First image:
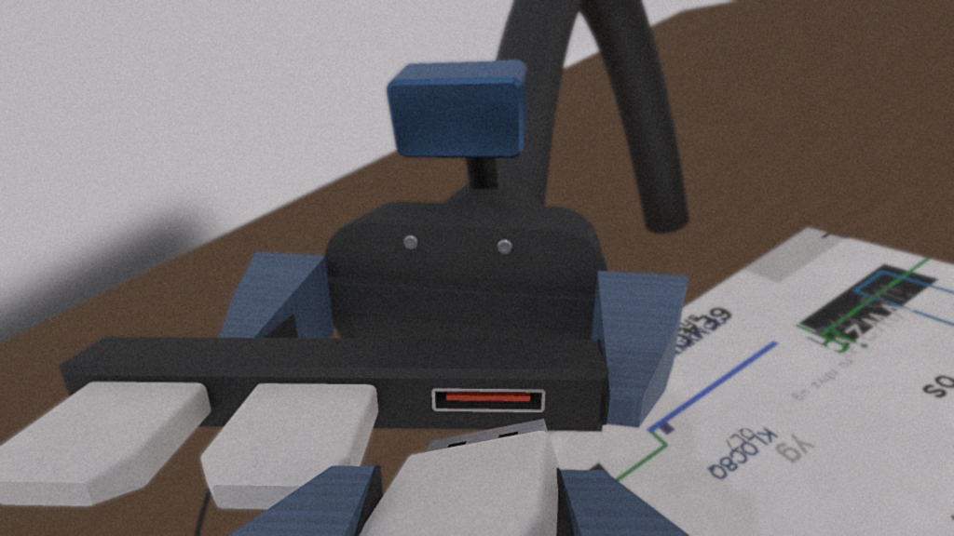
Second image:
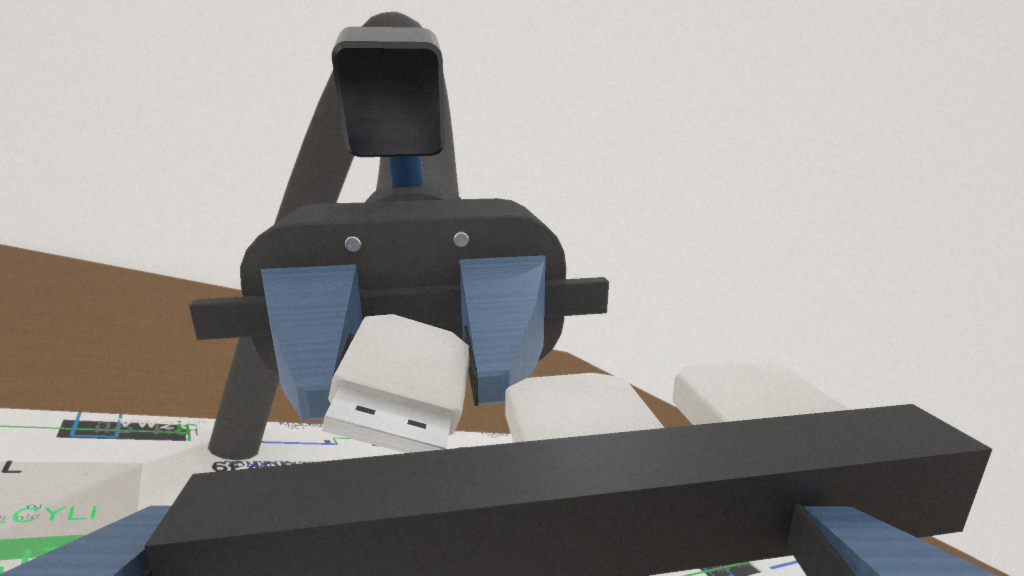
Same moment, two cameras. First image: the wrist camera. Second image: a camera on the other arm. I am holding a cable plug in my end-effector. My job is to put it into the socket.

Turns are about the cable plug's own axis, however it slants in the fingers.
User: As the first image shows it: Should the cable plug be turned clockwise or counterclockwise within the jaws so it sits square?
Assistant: Clockwise
